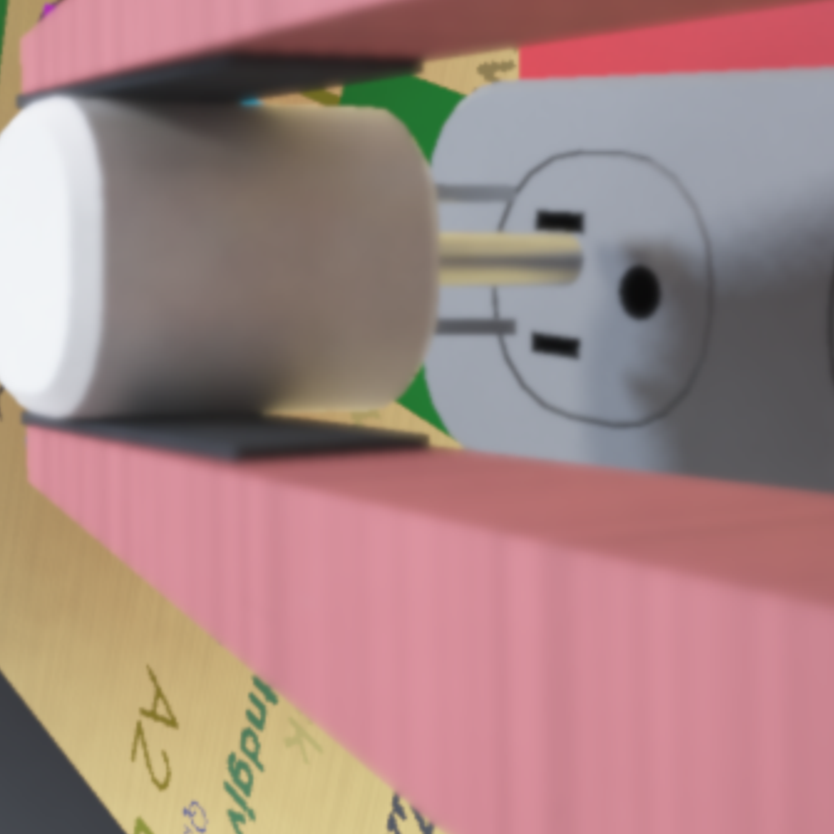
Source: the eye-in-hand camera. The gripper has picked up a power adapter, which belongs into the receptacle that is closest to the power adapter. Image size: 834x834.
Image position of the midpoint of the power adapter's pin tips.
[531, 260]
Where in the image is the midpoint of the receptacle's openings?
[594, 287]
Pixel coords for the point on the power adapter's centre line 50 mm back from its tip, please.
[29, 257]
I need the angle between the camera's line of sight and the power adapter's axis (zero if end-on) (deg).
55°
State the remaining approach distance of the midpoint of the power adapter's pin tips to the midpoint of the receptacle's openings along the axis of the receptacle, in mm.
12.4 mm
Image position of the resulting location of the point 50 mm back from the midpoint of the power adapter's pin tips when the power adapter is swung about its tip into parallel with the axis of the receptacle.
[57, 268]
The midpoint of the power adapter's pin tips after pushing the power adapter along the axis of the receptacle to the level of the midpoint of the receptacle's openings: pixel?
[631, 258]
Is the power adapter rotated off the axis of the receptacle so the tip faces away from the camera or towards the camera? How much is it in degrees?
Towards, 7°
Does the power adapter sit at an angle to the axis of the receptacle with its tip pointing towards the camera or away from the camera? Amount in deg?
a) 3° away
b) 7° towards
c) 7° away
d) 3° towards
b
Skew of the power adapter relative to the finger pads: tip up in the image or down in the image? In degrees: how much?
Down, 1°
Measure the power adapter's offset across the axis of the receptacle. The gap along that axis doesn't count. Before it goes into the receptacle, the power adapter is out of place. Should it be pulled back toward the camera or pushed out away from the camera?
Pushed out
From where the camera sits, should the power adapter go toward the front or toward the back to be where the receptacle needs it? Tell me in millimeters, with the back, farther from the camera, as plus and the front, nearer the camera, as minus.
+5.0 mm
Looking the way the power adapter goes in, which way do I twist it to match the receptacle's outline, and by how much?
Clockwise, 4°
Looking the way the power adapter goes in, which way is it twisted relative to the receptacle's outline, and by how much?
Counterclockwise, 4°
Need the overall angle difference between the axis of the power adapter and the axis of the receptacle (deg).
7°
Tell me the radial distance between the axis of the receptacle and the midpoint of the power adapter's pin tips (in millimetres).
5.8 mm
